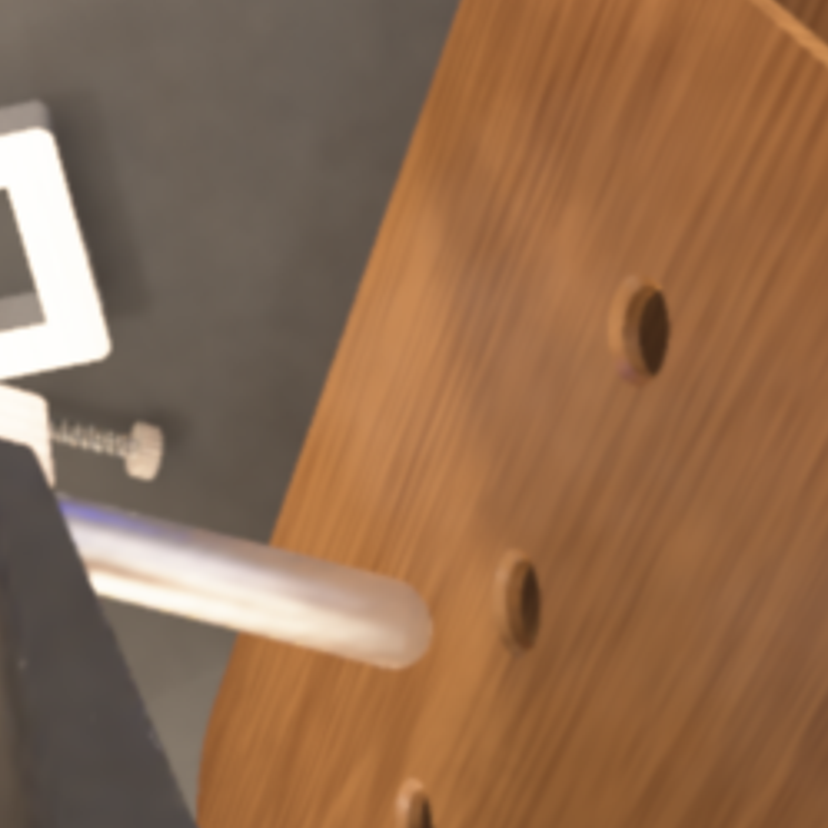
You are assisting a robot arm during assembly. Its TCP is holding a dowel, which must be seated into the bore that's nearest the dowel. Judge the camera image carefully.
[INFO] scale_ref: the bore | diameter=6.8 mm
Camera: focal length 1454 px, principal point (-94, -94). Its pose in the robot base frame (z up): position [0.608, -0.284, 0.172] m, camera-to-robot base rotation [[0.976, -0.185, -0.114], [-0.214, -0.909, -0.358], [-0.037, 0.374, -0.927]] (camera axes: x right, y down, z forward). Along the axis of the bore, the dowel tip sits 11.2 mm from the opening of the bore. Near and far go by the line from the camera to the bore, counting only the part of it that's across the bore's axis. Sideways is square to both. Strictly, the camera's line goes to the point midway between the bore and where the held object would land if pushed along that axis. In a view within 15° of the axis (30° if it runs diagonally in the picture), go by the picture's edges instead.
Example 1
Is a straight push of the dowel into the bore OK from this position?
Not yet. Tilt the dowel's rear end 4.8° toward the bottom of the picture and 2.3° toward the viewer, pivoting on its tip. Shift the dowel 3.1 mm toward the top of the picture and 8.8 mm away from the viewer. Then guide it straight in.
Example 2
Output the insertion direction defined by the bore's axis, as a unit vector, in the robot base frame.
[0.93, -0.38, 0.00]
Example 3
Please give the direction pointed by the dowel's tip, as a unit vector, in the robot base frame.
[0.91, -0.40, 0.09]
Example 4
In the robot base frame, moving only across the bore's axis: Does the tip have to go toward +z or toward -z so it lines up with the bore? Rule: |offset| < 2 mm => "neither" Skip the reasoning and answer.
-z
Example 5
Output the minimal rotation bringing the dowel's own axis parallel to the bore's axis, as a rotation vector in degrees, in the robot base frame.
[2, 5, 2]
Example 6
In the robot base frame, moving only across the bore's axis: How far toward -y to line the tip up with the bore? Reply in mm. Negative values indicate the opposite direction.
3.7
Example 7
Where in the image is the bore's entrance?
(516, 602)
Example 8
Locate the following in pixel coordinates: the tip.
(428, 631)
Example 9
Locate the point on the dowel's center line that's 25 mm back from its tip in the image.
(104, 549)
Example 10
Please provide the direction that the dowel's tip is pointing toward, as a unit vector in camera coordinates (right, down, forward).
[0.97, 0.23, -0.04]
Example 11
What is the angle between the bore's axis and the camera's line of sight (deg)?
63.8°
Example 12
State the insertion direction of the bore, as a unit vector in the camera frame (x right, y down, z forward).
[0.98, 0.17, 0.03]
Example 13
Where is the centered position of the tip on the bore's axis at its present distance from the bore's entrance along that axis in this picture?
(382, 581)
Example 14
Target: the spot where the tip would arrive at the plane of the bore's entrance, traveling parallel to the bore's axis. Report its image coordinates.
(572, 655)
